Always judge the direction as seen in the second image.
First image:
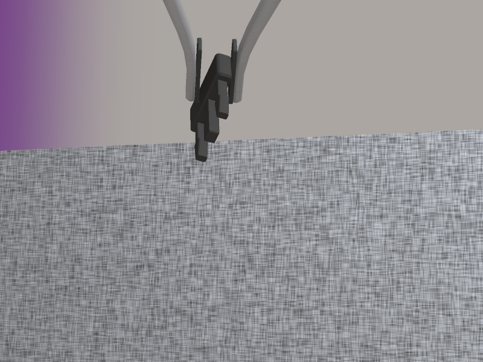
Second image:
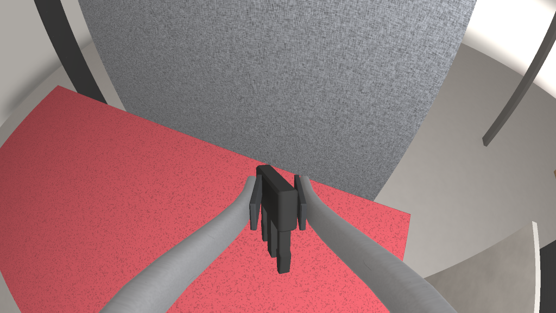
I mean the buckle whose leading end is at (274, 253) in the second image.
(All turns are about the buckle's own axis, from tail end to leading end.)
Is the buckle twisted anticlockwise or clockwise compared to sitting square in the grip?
Anticlockwise

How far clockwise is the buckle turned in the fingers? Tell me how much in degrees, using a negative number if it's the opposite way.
-17
